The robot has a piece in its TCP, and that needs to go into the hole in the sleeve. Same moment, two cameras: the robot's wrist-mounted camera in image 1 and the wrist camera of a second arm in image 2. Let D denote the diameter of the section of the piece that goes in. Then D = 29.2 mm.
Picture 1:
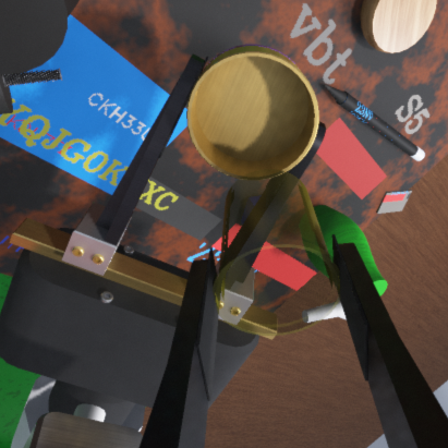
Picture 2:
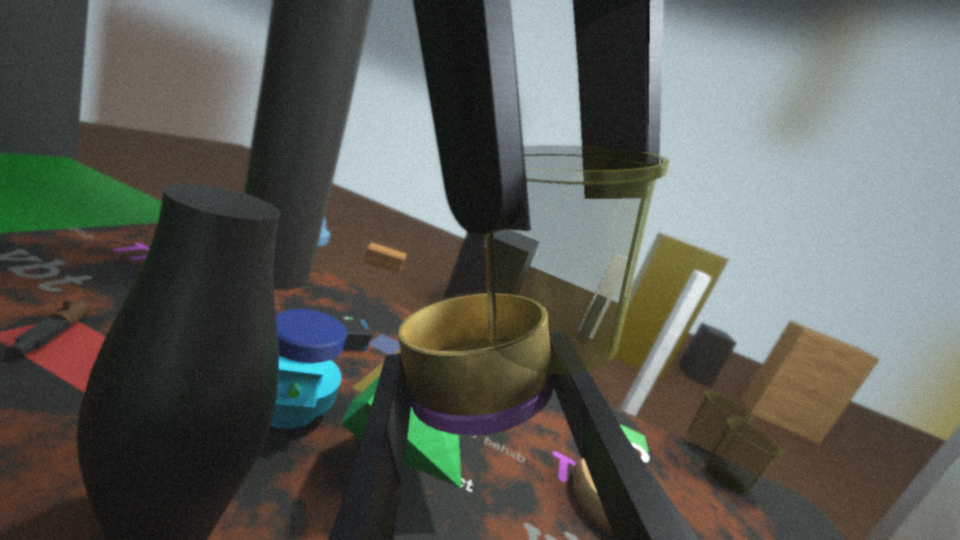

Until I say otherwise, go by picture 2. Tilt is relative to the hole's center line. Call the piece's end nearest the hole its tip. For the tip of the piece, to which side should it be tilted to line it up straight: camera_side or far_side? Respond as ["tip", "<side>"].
["tip", "camera_side"]
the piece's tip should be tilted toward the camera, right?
yes
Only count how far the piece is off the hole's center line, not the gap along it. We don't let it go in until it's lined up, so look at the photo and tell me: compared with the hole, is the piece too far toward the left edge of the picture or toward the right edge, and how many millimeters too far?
Toward the right edge, 20 mm
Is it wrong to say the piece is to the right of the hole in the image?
No
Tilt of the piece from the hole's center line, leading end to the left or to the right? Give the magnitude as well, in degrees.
7° left
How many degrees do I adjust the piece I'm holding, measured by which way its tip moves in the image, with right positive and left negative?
7°
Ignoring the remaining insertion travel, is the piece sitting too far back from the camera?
No.
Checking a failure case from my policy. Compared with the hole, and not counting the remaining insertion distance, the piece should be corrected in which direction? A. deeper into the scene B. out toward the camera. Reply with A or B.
A
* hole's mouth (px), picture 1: [253, 120]
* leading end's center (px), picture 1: [267, 204]
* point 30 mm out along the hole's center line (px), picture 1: [255, 149]
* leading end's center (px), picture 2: [551, 334]
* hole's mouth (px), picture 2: [472, 318]
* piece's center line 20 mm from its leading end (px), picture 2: [558, 252]
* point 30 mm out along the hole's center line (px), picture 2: [457, 215]
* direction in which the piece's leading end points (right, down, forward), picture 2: [0.00, 0.92, 0.40]
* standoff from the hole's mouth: 3 mm
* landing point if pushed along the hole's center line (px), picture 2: [552, 345]
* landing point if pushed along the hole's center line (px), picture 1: [267, 200]
